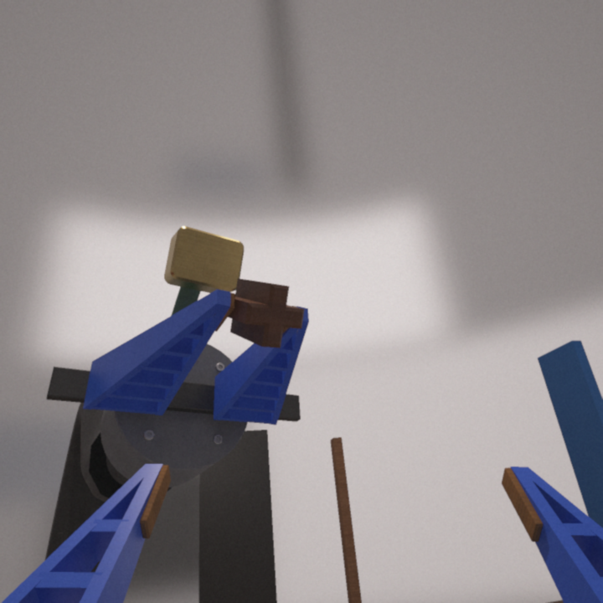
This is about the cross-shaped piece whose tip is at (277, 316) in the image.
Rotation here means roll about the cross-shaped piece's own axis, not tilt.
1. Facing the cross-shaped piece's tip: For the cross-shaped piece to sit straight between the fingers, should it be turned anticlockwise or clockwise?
Clockwise

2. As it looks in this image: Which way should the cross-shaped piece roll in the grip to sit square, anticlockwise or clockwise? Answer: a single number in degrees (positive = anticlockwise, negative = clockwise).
-5
